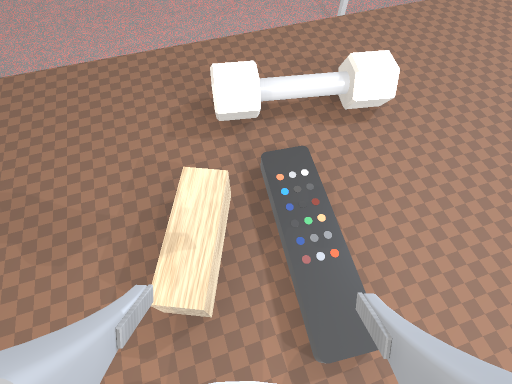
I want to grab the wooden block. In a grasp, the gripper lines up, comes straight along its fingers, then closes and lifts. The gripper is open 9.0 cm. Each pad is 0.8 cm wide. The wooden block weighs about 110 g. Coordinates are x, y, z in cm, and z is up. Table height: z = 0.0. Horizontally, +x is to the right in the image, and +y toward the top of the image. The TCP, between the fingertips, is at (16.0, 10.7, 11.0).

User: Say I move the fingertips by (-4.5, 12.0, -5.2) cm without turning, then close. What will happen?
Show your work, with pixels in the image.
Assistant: Open fingertips: (143, 150) and (254, 153)
Their height above the table: 5.9 cm
Way in: clear.
Between the pads: nothing. They close 2.2 cm to the side of it.
Answer: The fingers miss it, and close on air.

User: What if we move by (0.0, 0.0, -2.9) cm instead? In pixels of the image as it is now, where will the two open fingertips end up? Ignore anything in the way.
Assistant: (170, 303) and (338, 309)

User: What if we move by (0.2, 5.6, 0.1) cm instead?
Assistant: (176, 183) and (342, 189)

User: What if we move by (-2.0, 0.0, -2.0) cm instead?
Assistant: (126, 300) and (304, 307)

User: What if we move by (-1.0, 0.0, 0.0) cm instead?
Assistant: (132, 292) and (334, 300)
